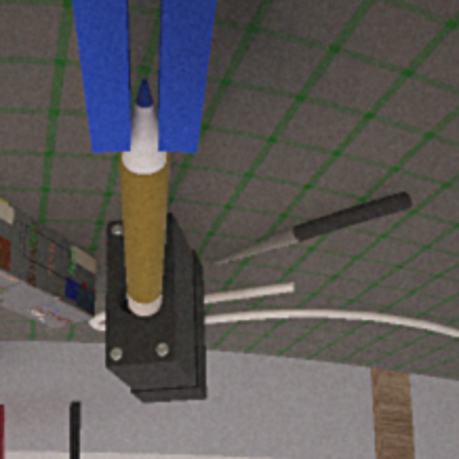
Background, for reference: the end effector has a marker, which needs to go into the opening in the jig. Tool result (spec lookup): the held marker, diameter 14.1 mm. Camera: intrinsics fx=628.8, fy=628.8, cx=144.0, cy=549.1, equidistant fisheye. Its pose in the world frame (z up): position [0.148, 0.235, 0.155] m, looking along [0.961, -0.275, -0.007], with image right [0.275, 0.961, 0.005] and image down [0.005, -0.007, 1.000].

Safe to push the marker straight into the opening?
Not yet. Tilt the marker's rear end 16° left, pivoting on its leading end. Shift the marker 5.3 mm left and 3.7 mm up in the image. Then push it straight in.
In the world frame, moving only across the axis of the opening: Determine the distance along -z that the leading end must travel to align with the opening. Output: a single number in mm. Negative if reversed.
3.8
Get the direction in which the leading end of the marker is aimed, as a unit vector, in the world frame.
[0.96, -0.28, -0.01]
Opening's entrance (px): (134, 297)
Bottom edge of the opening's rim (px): (134, 313)
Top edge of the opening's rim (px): (134, 282)
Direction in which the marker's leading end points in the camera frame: [0.00, 0.00, 1.00]
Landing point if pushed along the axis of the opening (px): (146, 304)
